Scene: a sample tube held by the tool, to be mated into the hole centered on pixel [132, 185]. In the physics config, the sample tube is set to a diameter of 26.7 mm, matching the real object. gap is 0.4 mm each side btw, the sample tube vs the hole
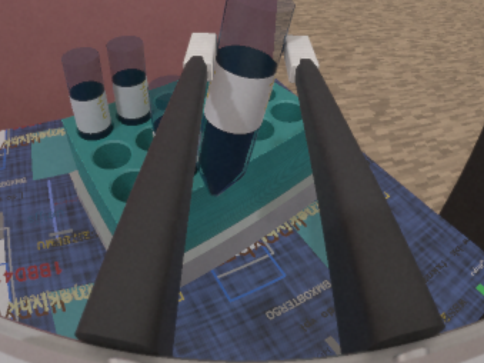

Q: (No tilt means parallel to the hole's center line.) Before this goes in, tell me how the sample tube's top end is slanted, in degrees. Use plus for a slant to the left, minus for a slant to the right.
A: -9.5°

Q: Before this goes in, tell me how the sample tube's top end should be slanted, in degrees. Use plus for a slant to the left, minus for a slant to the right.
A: +9.5°

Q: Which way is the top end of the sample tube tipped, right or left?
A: It's tipped right.

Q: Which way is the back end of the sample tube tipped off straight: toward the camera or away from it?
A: The back end is tipped toward the camera.

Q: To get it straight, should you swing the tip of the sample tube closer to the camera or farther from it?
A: closer

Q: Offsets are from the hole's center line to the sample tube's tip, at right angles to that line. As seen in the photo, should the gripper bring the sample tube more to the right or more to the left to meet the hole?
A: It should bring it more to the left.

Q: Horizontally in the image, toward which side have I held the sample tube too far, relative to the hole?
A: The right.

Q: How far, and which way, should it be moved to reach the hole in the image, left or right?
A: 46.8 mm left

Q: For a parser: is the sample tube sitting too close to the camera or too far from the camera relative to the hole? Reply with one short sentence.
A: It is too close to the camera.

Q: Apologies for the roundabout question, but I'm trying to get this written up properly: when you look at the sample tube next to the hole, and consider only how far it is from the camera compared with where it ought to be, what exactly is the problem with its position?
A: It's too close to the camera

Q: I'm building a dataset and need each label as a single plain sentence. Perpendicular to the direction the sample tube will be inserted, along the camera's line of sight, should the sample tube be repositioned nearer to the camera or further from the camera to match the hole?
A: It should be repositioned further from the camera.
